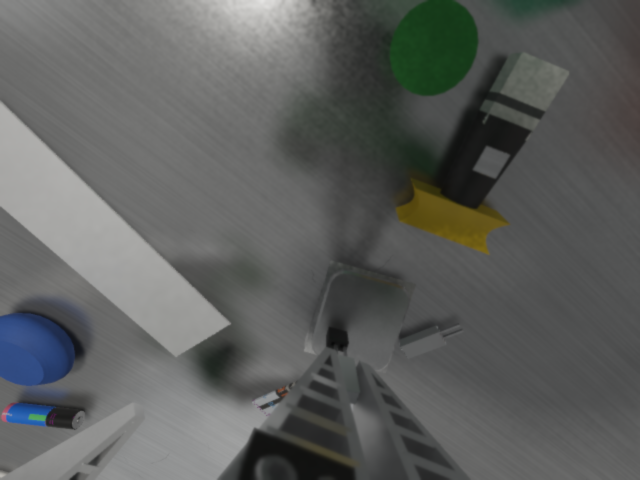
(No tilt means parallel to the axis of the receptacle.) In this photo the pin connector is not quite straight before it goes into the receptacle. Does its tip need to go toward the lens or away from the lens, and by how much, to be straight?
Away from the lens, 5°

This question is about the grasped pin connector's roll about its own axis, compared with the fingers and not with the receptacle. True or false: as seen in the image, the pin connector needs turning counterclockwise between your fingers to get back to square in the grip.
False

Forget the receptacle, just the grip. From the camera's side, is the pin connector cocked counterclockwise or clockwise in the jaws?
counterclockwise

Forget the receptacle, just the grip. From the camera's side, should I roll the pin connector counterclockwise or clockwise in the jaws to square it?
clockwise

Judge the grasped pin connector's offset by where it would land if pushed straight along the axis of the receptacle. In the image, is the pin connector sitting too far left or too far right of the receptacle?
Right

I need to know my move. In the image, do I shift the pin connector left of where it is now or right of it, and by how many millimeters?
Left of it, 1 mm
